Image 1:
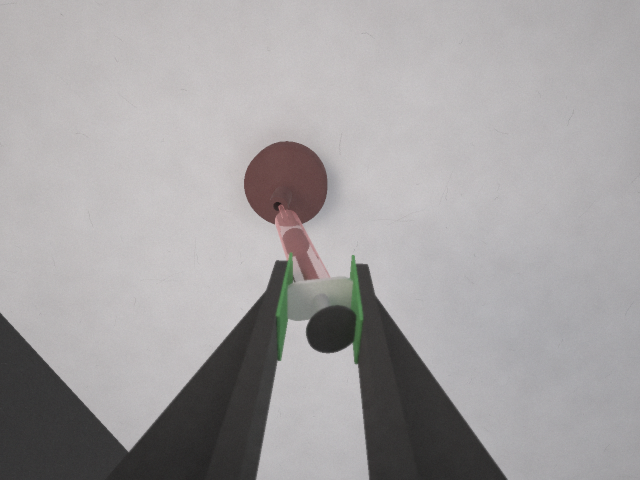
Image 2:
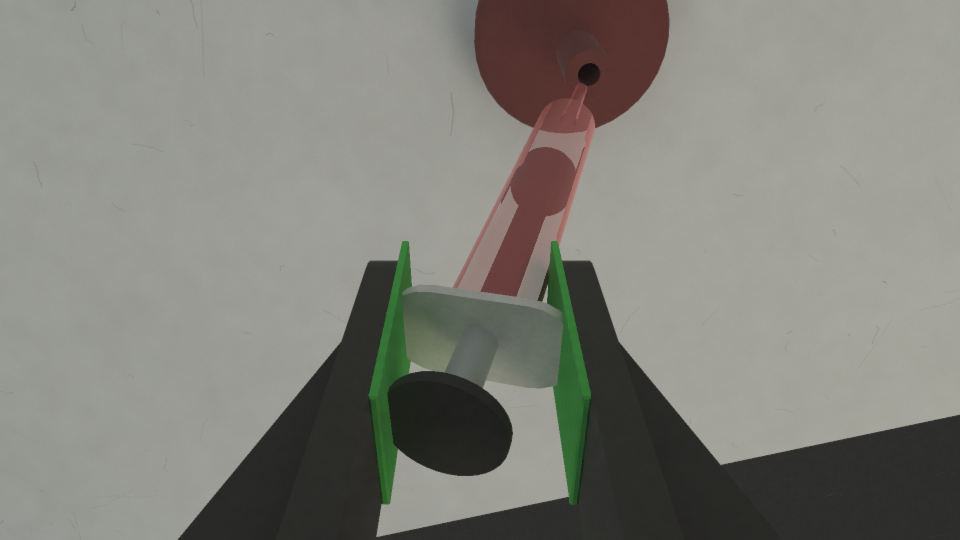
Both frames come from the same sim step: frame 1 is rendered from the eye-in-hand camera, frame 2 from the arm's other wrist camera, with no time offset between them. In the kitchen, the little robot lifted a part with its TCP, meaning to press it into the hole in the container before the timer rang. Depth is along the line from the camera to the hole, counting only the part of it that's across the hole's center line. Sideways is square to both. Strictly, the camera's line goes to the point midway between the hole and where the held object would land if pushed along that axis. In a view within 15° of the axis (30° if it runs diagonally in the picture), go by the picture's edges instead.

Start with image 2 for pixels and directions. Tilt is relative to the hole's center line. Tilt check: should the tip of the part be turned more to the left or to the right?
left
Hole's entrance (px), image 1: (277, 206)
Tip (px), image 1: (280, 206)
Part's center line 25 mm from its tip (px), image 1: (287, 221)
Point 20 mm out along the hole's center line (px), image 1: (272, 219)
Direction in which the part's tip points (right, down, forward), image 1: [-0.24, -0.39, 0.89]
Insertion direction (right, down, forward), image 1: [0.03, -0.44, 0.90]
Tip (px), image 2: (581, 88)
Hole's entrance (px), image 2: (589, 74)
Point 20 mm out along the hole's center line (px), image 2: (602, 99)
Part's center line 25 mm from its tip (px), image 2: (565, 127)
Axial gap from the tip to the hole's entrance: 5.7 mm
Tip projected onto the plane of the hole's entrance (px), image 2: (578, 82)
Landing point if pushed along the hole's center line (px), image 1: (282, 203)
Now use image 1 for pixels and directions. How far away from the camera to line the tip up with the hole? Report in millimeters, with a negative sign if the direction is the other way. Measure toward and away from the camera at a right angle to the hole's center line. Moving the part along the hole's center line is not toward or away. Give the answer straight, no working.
2.7
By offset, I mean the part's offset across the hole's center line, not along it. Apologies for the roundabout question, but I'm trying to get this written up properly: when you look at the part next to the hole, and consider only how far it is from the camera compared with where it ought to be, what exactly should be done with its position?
Move it farther from the camera
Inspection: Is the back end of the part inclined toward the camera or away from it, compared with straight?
The back end is inclined 8.3° toward the camera.
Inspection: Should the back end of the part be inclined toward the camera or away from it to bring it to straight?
The back end should be inclined 8.3° away from the camera.
